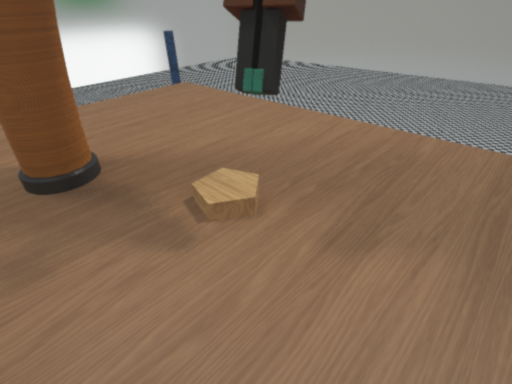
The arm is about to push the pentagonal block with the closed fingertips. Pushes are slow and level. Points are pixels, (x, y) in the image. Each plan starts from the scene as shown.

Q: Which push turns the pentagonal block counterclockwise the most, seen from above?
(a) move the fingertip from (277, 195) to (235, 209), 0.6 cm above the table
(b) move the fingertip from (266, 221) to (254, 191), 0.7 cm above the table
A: (b)

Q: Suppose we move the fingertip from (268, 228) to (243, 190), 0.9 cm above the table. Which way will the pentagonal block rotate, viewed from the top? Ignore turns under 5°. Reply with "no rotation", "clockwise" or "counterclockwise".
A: counterclockwise
